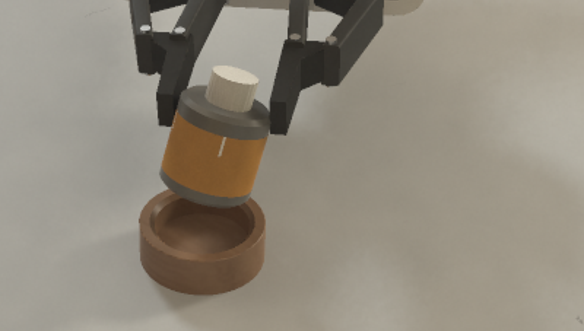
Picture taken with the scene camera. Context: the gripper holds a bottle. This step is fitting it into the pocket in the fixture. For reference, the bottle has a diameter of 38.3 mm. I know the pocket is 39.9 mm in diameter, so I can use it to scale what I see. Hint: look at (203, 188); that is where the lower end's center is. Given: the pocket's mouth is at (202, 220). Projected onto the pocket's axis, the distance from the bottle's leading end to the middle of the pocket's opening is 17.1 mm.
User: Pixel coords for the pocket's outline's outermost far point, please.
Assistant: (202, 191)
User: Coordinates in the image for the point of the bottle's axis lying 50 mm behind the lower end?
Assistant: (235, 76)
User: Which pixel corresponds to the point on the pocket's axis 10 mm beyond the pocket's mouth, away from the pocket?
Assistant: (202, 201)
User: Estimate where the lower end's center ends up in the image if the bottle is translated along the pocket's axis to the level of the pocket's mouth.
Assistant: (203, 221)
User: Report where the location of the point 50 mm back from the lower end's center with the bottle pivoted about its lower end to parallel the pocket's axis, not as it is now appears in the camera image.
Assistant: (204, 84)
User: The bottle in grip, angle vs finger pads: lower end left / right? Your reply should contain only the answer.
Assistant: Left
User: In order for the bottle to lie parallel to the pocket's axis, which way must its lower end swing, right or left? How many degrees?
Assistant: Right, 14°
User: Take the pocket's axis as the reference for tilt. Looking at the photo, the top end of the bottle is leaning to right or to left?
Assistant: right
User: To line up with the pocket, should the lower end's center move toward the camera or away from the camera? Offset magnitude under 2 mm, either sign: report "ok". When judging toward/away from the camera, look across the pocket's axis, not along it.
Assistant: ok
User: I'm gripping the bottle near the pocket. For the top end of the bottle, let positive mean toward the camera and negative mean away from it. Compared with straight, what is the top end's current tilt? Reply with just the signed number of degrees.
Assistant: -14
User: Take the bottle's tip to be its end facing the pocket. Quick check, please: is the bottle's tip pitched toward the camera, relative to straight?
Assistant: Yes
